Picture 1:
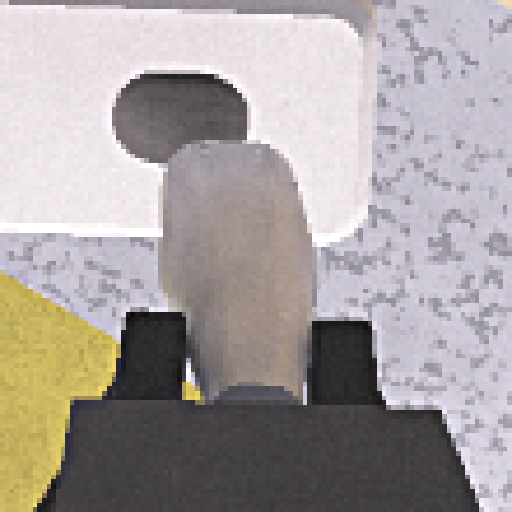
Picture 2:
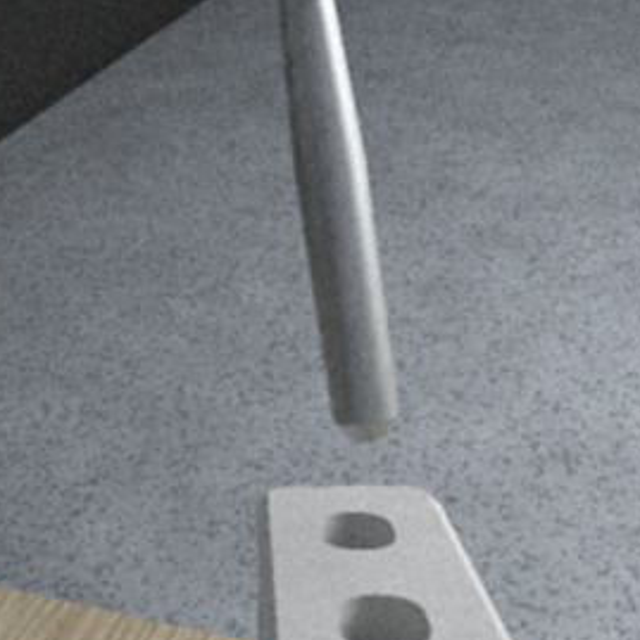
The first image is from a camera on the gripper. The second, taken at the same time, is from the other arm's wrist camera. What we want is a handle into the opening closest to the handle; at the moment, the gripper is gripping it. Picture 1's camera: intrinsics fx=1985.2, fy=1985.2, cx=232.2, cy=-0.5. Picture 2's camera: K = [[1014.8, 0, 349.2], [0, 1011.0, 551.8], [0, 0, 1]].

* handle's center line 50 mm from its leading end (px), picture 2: [324, 133]
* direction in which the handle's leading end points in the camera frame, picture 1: [-0.03, -0.12, 0.99]
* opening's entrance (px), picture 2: [357, 530]
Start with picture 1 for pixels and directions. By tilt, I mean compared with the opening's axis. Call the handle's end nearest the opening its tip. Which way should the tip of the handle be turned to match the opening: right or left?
Right
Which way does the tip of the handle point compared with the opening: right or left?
Left
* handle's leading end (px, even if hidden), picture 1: [228, 179]
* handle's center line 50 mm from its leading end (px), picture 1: [240, 282]
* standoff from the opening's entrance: 15.5 mm
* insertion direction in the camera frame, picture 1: [0.02, -0.29, 0.96]
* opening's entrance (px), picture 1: [180, 119]
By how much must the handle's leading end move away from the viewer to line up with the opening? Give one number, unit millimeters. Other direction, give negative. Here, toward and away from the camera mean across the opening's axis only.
-1.7
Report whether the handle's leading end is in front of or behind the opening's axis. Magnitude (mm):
behind, 1.7 mm
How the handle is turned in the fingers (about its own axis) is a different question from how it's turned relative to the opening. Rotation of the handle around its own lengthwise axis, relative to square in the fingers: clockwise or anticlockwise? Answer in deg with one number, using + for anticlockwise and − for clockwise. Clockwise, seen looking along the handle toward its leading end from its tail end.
0.2
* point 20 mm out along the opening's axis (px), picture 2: [360, 420]
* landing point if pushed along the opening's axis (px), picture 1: [231, 136]
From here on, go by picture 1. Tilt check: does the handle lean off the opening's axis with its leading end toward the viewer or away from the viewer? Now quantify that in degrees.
away, 9.8 deg
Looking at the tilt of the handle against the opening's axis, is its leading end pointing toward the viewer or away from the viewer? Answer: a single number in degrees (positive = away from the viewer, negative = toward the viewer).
9.8
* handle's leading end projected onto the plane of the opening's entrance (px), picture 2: [365, 516]
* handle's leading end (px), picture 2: [367, 434]
